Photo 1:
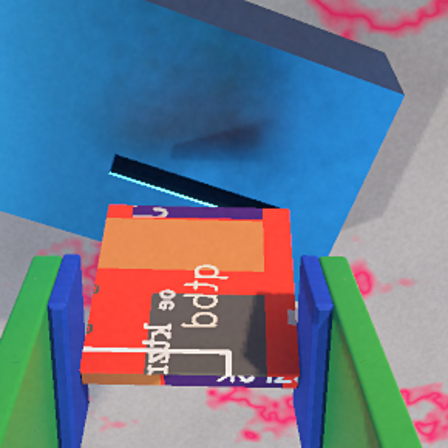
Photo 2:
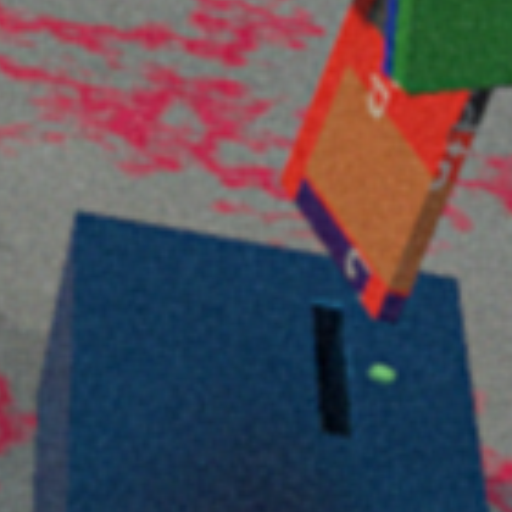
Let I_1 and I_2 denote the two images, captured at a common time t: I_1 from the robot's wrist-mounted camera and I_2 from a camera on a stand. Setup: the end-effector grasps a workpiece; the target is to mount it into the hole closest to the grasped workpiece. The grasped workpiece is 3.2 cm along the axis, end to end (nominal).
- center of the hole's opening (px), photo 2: (332,367)
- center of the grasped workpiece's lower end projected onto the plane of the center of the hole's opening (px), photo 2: (308,363)
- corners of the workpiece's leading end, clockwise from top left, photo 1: (108,203), (289,208), (288,221), (110,216)
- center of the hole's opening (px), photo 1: (195,190)
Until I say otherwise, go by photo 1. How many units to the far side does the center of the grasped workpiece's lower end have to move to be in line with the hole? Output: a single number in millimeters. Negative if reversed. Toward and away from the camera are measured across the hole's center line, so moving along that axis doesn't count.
2
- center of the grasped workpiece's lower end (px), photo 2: (335,252)
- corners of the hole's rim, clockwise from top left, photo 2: (311,300), (342,305), (354,437), (321,432)
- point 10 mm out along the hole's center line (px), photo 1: (194,222)
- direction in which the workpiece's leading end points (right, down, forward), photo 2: [-0.32, 0.85, 0.43]
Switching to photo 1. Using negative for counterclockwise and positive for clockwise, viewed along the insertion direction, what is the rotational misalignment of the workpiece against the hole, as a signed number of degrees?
-19°
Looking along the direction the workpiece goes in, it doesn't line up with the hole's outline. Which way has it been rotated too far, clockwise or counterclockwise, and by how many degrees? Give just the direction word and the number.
counterclockwise 19
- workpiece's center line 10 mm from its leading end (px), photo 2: (377,150)
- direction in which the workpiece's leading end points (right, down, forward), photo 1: [0.00, -0.69, 0.72]
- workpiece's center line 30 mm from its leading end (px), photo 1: (190,368)
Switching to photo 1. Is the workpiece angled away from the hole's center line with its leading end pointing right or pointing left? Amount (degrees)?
right, 1°
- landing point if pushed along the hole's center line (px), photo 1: (200,178)
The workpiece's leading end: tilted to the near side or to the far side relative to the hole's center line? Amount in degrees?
near side, 8°
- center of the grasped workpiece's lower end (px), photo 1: (199,212)
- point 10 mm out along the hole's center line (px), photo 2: (357,265)
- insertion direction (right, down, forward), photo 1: [-0.02, -0.58, 0.81]
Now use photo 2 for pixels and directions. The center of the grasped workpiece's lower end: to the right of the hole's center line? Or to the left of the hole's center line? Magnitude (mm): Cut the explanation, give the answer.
left, 2 mm
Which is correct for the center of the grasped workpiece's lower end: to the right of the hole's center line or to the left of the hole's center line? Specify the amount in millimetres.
left, 2 mm
